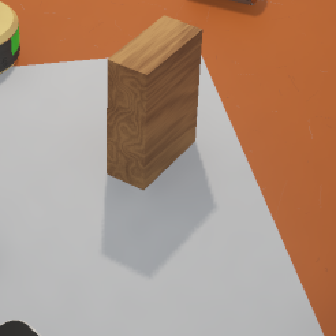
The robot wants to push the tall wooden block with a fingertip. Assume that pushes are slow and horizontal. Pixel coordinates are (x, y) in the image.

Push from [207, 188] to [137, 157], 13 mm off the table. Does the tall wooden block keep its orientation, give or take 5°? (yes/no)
no
